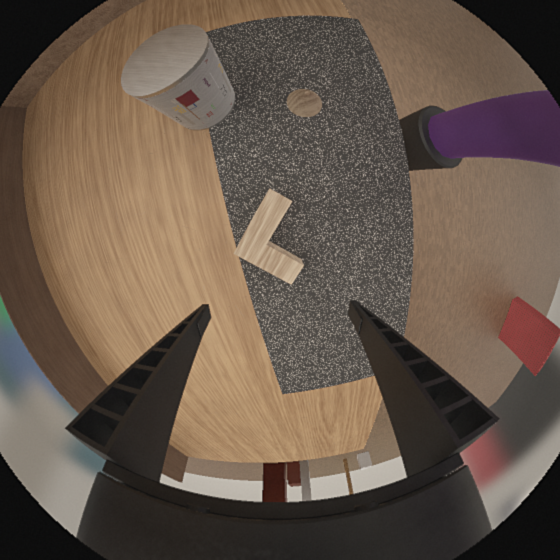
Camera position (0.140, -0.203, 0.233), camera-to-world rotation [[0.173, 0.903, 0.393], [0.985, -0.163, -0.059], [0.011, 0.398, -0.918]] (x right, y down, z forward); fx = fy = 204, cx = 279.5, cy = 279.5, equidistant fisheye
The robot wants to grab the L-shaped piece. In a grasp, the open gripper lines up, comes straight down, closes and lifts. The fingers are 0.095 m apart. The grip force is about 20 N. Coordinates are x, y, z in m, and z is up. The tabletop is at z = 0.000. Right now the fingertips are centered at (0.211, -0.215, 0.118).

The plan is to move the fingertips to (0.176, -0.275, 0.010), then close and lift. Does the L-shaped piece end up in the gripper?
No.

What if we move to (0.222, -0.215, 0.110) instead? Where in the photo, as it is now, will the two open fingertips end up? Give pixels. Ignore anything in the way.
(218, 318) and (345, 315)

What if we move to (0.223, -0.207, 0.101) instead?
(230, 311) and (351, 308)

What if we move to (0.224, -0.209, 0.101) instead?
(228, 312) and (349, 309)

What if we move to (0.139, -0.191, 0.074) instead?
(231, 194) and (353, 194)
